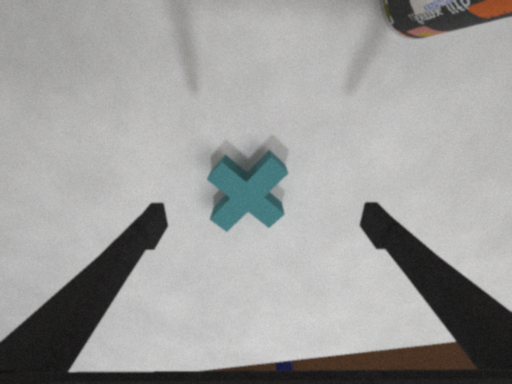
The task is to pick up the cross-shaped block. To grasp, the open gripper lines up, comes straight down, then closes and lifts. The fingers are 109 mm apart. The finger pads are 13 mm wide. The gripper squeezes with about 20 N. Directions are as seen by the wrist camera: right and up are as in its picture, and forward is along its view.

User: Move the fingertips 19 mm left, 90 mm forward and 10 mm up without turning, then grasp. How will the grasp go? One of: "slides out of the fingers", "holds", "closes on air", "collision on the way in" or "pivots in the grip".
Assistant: holds

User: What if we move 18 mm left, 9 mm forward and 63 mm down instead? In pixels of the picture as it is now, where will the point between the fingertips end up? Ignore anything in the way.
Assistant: (233, 318)

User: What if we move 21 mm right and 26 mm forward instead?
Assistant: (294, 210)

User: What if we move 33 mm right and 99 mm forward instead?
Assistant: (294, 204)

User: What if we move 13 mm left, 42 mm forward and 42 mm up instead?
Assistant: (244, 152)

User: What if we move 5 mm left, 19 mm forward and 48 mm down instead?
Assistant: (255, 286)

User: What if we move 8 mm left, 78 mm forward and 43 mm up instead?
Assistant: (252, 158)

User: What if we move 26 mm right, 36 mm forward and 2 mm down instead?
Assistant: (299, 212)
